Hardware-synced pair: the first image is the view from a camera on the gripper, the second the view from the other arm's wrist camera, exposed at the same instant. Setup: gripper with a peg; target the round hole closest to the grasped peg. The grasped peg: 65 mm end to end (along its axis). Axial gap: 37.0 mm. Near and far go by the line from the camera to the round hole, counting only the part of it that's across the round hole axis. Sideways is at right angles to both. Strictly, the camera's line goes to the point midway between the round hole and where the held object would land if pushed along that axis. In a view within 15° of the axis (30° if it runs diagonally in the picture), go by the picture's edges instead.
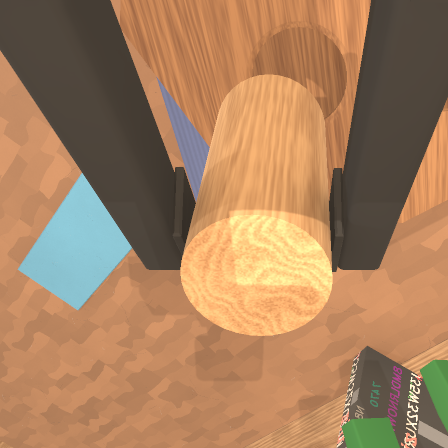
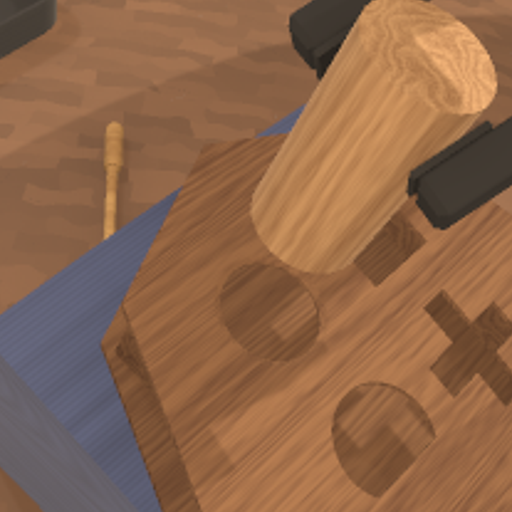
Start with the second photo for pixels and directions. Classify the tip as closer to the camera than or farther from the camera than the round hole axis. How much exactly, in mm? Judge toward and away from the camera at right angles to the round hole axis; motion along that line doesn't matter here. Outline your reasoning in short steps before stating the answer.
The second photo: tip at [307, 220], round hole at [272, 309]
The first photo: tip at [271, 130], round hole at [299, 81]
Let g be the gap along the axis, d the offset away from the second photo's camera, and s the offset to the right in the second photo
s ≈ -7.9 mm
In the second photo it looks 22.4 mm out along the axis: 0.56 g + 0.83 d + 0.02 s = 22.4
In the first photo it looks 11.9 mm out along the axis: 0.32 g - 0.91 d - 0.25 s = 11.9
Solving: g = 37.1 mm, d = 2.1 mm
=> farther, 2.1 mm

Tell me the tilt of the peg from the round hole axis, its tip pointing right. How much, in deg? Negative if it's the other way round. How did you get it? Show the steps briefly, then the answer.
Tip at [307, 220]
50 mm back along its center line: [396, 98]
If it were straight, that would be at [404, 101]
The difference has a component of 7.7 px left
At about 5.05 px/mm, that's 7.7 / 5.05 = 1.5 mm
Its tail end leans asin(1.5 / 50) = 2° that way, so its tip points right
=> 2
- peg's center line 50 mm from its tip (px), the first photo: [261, 235]
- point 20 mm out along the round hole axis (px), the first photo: [300, 105]
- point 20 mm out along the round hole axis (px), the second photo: [300, 277]
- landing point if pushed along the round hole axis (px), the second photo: [254, 285]
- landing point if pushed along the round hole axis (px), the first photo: [273, 81]

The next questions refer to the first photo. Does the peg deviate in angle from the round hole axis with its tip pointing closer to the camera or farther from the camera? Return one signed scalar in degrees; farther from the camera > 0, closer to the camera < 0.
-1

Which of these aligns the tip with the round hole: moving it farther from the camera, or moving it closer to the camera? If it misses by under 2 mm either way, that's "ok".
ok
